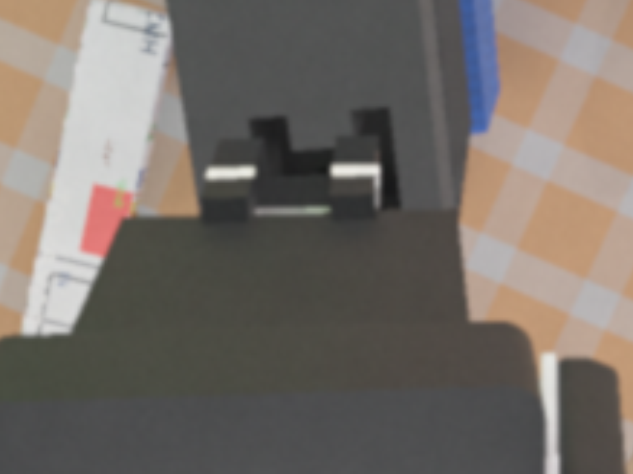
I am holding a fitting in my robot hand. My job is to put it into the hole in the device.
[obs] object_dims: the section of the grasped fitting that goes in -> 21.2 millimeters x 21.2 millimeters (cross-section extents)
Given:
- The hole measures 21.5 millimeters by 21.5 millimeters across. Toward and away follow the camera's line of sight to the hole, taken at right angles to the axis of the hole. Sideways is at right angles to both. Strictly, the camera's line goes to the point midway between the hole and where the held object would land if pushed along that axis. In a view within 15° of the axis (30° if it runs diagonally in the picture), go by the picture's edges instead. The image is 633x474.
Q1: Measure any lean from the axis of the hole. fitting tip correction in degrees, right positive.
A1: 5
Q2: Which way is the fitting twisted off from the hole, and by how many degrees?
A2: Clockwise, 6°
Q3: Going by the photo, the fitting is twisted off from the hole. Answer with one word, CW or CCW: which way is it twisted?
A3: CW
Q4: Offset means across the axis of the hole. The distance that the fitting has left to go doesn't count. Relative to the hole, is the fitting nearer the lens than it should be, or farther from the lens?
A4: Nearer
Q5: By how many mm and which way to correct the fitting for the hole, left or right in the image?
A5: 1.9 mm right
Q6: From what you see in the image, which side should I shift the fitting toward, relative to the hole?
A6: The right
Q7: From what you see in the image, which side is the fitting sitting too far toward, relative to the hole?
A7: The left
